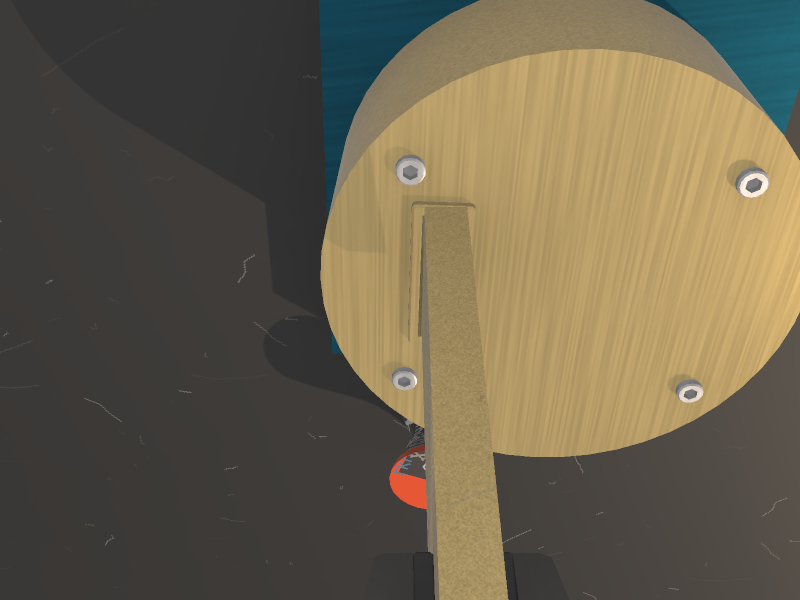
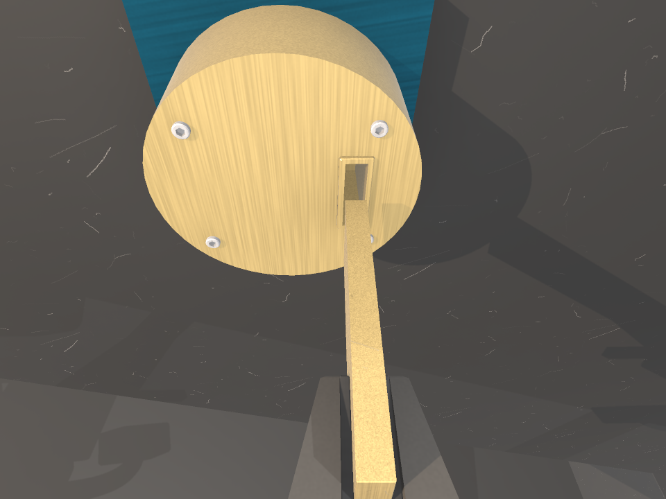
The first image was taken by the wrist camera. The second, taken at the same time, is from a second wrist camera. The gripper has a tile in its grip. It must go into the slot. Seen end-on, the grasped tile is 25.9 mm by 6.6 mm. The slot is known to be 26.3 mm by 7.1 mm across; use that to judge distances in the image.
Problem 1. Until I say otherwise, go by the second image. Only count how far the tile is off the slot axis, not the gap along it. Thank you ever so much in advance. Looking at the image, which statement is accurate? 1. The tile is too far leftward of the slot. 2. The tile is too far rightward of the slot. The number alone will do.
1
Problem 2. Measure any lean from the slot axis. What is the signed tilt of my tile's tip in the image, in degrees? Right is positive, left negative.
1.8°
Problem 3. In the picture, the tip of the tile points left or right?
right
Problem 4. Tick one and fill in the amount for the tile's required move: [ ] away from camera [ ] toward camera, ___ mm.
Toward camera, 7.7 mm
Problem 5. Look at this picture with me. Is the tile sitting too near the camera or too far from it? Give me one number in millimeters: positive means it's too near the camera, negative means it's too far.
-7.7 mm
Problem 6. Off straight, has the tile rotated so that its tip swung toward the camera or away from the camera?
Away from the camera
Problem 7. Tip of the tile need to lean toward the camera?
Yes
